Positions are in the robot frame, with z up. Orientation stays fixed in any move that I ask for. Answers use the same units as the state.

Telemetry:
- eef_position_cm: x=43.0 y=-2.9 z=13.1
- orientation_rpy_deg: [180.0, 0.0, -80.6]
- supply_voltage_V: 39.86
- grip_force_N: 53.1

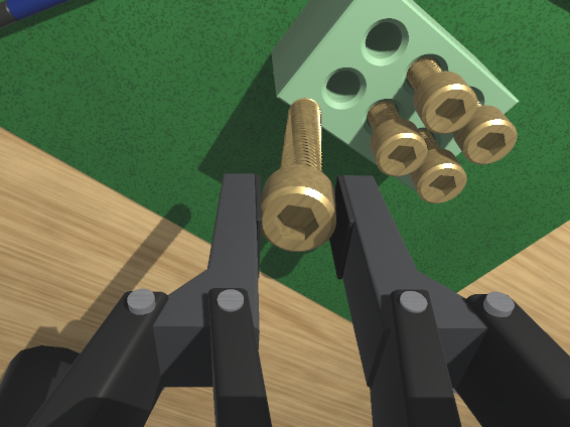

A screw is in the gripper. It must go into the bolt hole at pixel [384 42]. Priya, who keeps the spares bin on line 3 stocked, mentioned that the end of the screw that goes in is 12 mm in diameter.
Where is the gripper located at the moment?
x=43.0 y=-2.9 z=13.1
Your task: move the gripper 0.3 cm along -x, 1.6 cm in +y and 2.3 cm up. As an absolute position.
x=42.7 y=-1.3 z=15.4
